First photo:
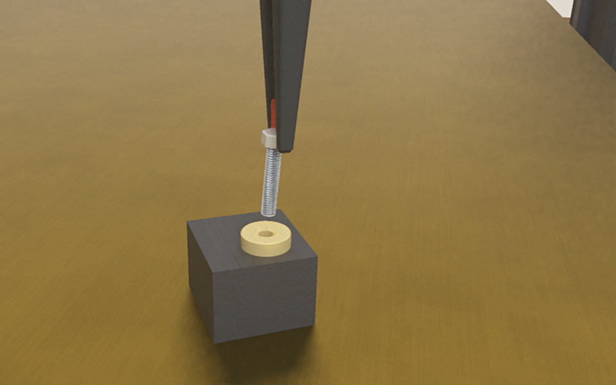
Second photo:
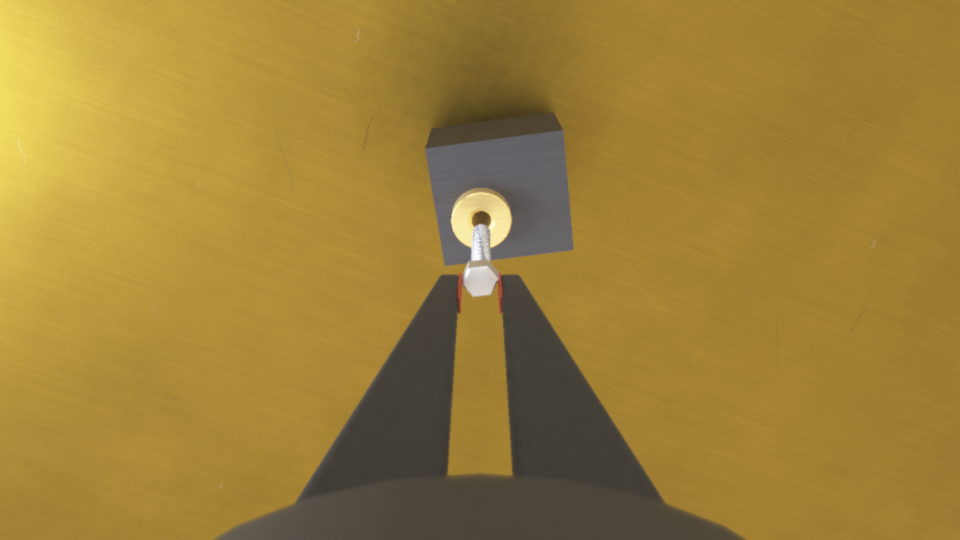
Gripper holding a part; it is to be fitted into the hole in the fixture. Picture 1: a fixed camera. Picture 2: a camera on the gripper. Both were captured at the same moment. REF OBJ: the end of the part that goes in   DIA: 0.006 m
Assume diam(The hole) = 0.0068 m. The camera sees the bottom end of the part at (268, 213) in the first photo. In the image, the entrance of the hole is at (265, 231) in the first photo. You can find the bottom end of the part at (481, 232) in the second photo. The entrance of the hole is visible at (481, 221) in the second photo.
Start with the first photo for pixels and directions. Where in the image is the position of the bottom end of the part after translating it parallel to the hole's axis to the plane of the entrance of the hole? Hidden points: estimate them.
(267, 231)
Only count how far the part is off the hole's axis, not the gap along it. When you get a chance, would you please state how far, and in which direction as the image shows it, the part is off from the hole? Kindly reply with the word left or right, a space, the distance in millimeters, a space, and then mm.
right 1 mm
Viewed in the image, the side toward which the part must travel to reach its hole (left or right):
Left
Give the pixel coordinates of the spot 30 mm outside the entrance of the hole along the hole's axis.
(266, 162)
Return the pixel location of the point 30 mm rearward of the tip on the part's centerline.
(274, 142)
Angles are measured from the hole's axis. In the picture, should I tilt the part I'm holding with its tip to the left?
No
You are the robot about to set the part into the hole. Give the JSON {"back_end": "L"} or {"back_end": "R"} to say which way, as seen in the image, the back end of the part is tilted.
{"back_end": "R"}
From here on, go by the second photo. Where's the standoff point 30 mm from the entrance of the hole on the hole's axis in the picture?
(481, 255)
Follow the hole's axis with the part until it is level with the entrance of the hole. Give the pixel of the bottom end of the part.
(481, 224)
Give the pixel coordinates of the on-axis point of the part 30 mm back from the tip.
(480, 275)
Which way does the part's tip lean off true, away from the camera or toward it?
Toward
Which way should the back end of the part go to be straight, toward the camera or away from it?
Toward the camera, by 4°.
